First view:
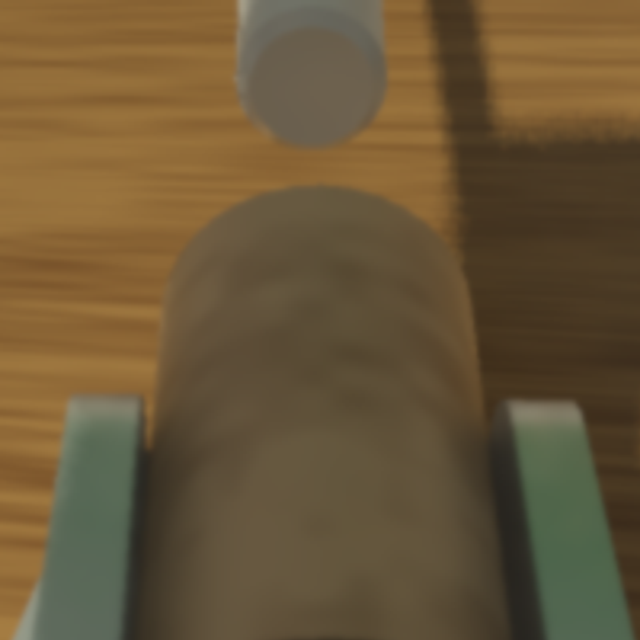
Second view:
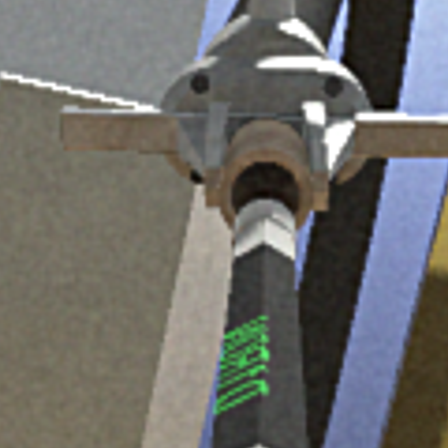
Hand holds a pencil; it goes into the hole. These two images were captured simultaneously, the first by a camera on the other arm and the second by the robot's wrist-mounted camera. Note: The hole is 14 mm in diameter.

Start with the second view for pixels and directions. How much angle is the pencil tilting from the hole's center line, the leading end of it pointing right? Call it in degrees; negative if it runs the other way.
0.0
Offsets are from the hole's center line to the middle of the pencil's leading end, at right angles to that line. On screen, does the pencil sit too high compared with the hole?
Yes
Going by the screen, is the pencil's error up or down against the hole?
The error is up on the screen.
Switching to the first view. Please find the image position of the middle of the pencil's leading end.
[311, 87]
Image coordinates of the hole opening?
[315, 325]
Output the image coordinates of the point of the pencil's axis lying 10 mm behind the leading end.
[310, 22]
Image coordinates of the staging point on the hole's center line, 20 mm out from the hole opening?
[312, 156]
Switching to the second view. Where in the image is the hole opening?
[265, 197]
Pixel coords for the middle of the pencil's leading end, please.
[264, 229]
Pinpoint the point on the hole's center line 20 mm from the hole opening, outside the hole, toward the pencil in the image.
[265, 221]
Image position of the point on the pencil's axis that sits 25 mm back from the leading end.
[263, 268]
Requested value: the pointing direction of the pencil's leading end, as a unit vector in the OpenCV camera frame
[0.01, -0.42, 0.91]
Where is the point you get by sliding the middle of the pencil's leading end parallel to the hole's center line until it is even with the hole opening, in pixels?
[265, 194]
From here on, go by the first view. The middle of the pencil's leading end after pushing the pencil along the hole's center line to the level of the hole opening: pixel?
[316, 317]
